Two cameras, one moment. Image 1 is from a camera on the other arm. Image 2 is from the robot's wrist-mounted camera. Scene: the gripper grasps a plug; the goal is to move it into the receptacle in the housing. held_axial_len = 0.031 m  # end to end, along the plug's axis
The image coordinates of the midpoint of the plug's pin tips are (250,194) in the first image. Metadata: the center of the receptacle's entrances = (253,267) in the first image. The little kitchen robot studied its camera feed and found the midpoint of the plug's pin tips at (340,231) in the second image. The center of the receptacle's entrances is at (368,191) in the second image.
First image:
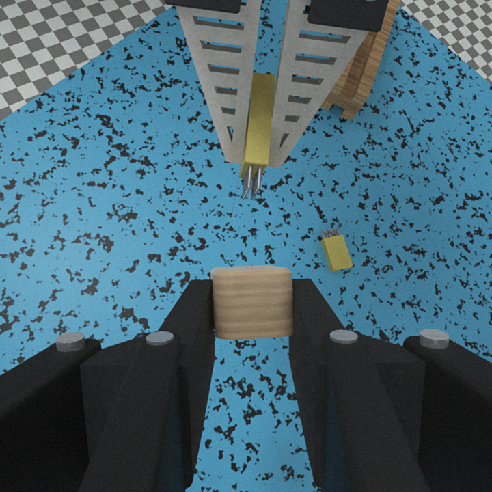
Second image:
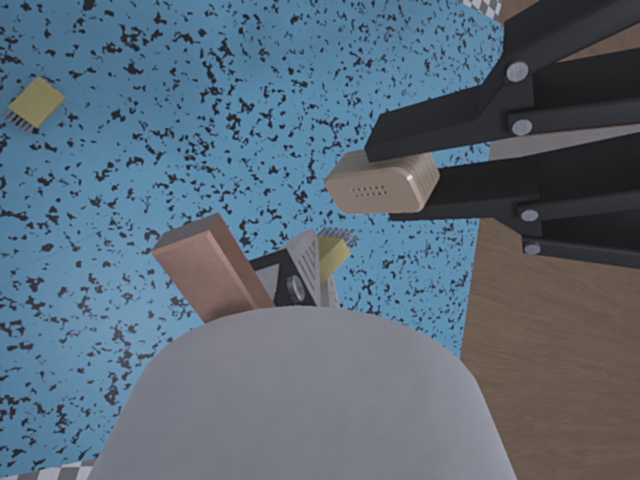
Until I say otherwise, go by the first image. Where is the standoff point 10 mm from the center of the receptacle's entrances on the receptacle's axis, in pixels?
(251,231)
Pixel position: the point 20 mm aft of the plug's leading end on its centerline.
(256,125)
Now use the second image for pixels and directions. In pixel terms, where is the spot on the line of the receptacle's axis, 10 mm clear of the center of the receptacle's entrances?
(355,210)
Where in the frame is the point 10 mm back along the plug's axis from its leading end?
(321,250)
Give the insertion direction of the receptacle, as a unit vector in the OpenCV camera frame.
[0.50, -0.71, 0.49]
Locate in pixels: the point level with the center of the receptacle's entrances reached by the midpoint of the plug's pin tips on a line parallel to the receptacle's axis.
(368,191)
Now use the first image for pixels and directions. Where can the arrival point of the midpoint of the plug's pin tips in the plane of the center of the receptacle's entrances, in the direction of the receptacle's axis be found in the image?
(253,267)
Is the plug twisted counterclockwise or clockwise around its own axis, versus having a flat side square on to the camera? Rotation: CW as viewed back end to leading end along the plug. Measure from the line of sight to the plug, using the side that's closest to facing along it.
counterclockwise
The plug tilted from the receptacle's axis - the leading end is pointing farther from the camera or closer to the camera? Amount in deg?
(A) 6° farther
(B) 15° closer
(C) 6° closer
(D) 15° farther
C
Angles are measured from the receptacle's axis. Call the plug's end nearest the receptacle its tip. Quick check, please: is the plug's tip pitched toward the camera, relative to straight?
Yes
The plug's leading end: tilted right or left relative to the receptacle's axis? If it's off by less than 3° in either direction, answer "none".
left
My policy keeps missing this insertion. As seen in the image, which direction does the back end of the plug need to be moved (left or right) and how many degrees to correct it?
Left, 7 degrees
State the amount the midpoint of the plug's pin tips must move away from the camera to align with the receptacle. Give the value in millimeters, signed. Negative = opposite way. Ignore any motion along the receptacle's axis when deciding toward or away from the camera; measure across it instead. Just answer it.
0.0
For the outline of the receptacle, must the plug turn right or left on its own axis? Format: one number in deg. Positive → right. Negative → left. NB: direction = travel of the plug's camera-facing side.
0
